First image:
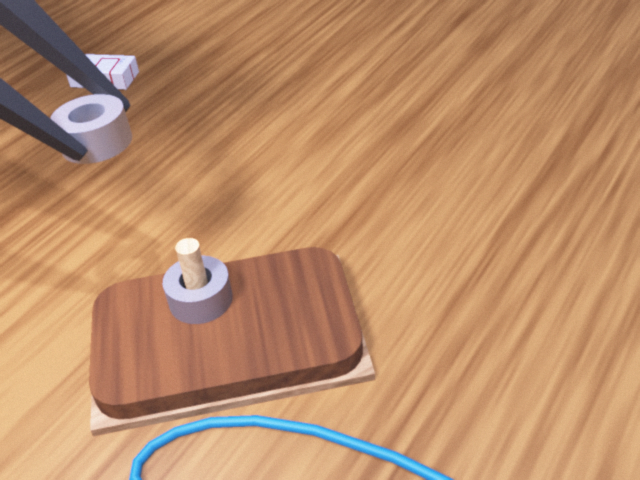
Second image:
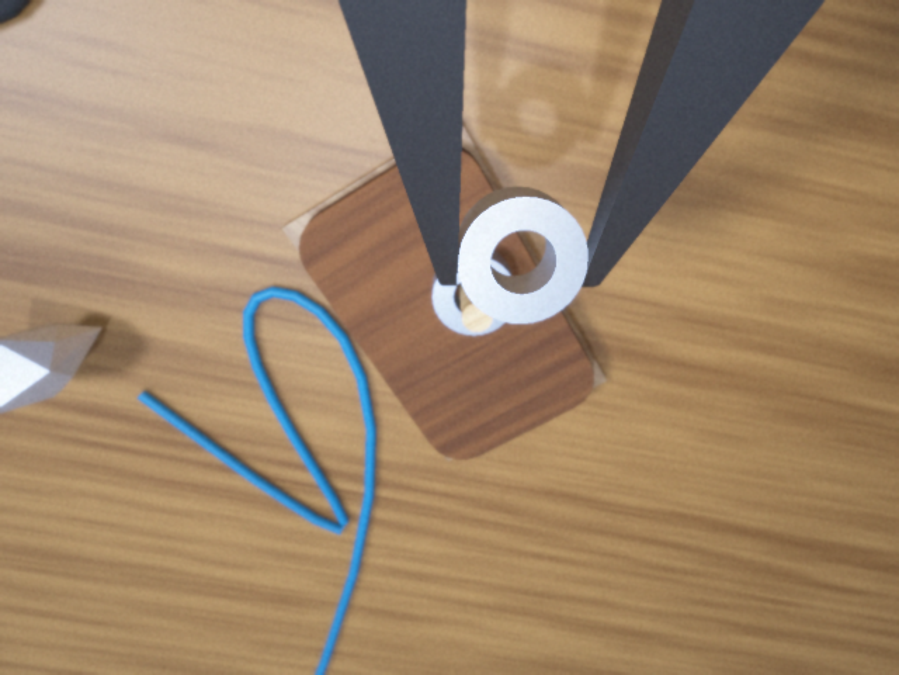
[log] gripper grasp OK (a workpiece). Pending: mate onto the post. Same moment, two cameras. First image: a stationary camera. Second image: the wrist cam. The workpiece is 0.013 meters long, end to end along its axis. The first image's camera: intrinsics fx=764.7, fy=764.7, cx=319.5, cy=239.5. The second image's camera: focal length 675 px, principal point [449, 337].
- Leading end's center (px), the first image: [97, 144]
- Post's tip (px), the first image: [187, 246]
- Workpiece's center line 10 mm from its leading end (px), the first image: [88, 119]
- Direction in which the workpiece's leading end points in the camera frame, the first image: [0.10, 0.76, 0.64]
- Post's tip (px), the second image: [477, 317]
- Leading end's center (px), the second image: [515, 246]
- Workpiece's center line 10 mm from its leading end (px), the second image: [521, 259]
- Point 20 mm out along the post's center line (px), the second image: [481, 348]
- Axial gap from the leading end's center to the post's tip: 36.1 mm
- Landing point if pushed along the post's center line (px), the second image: [501, 206]
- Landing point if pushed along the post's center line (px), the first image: [122, 221]
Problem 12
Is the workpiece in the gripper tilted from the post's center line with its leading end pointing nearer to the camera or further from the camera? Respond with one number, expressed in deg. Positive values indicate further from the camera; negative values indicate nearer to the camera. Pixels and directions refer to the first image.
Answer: -2
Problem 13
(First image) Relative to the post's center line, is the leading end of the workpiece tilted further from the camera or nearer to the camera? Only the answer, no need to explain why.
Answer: Nearer
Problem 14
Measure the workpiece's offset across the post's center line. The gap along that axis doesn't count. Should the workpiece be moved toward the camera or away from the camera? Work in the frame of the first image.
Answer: toward the camera
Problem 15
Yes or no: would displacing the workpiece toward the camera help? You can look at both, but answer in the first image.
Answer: Yes
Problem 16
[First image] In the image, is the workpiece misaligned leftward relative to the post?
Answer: Yes
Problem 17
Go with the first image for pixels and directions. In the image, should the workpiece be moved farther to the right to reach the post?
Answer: Yes
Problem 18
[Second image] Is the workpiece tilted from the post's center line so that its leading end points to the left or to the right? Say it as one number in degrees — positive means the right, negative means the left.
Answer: -2
